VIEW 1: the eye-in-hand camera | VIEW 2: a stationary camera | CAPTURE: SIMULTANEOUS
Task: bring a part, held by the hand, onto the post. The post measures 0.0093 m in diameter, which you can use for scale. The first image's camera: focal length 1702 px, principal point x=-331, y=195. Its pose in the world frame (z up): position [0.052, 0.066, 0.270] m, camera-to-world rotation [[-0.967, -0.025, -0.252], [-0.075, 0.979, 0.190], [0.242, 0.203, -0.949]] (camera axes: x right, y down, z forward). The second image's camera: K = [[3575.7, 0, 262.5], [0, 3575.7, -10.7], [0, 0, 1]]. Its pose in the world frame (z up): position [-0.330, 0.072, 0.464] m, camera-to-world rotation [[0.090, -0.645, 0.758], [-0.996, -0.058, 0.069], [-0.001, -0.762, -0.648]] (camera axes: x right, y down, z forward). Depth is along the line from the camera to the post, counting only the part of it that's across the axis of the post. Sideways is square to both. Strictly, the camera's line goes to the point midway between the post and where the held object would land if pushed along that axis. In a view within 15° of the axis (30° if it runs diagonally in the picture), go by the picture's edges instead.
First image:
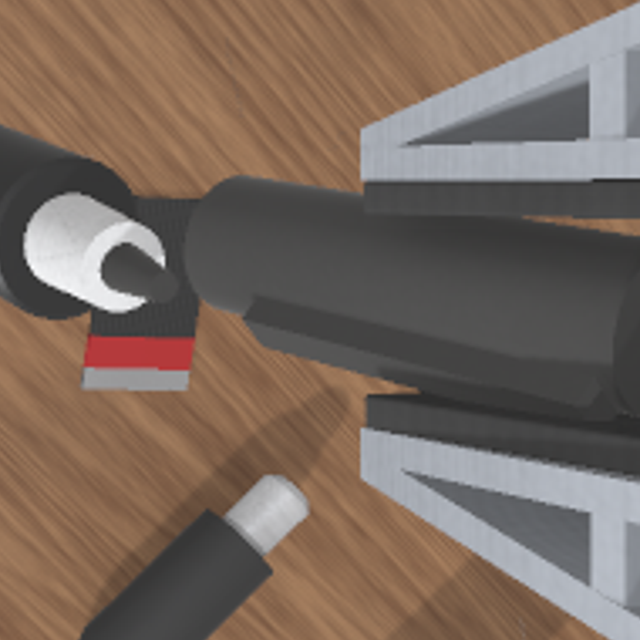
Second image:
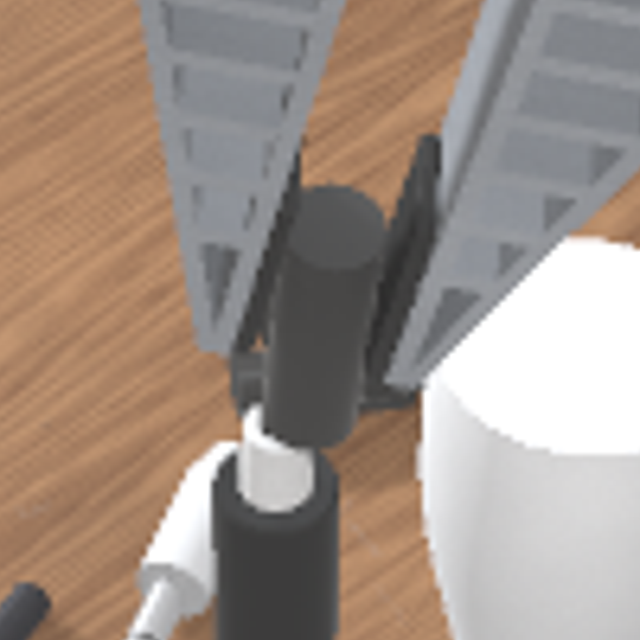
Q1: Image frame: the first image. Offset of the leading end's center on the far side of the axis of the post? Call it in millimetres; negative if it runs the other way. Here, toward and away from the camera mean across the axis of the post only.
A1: 3.5
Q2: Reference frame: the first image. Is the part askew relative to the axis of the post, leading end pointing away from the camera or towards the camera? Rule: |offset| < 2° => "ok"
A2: Towards
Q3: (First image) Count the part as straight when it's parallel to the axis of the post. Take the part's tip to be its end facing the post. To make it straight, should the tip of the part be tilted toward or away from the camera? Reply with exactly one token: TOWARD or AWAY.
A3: AWAY
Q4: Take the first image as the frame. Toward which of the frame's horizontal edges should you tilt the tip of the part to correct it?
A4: Toward the top edge
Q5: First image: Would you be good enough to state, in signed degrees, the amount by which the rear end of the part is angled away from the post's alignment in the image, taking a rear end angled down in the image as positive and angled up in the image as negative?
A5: -8°
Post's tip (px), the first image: x=163, y=287
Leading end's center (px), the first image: x=234, y=242
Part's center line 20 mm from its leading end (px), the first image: x=425, y=281
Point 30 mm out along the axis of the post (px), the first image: x=385, y=395
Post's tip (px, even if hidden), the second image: x=276, y=385
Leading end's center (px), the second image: x=309, y=411
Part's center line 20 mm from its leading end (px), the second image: x=321, y=322
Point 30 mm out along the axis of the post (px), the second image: x=276, y=209
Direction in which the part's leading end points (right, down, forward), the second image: [-0.06, 0.62, 0.78]
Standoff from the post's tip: 1.5 mm
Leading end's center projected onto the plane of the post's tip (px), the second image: x=308, y=420
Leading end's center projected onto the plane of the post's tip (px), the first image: x=225, y=238
